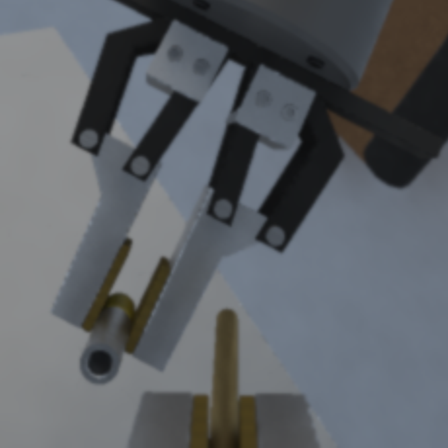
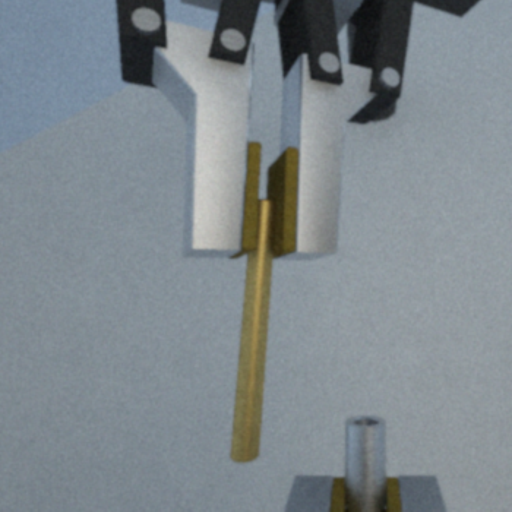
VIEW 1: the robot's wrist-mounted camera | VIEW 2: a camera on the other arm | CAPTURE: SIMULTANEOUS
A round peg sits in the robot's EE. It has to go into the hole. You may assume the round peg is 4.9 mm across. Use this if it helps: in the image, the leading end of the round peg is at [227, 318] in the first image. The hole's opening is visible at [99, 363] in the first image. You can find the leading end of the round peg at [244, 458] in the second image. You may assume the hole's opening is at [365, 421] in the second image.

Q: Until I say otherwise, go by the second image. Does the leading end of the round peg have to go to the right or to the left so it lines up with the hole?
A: Right
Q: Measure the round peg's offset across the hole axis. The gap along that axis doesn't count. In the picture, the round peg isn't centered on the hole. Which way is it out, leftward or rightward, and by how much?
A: Leftward, 23.0 mm
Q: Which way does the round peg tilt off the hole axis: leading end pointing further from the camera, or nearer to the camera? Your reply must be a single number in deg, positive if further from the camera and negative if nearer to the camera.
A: 0
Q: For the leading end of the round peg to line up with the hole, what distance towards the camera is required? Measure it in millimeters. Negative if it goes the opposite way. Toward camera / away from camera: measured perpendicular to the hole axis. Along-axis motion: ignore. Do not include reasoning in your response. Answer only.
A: -19.4
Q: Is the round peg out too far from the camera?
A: No
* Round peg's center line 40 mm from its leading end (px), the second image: [262, 224]
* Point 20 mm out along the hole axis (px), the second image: [365, 324]
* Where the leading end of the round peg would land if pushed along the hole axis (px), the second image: [244, 459]
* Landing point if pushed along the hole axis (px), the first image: [227, 318]
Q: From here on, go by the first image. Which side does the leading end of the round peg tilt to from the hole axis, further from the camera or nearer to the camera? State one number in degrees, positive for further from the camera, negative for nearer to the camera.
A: 0
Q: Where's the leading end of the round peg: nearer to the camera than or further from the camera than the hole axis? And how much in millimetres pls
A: Nearer, 15.1 mm
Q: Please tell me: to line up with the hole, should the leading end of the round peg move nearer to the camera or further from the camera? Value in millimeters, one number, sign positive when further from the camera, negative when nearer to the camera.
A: 15.1
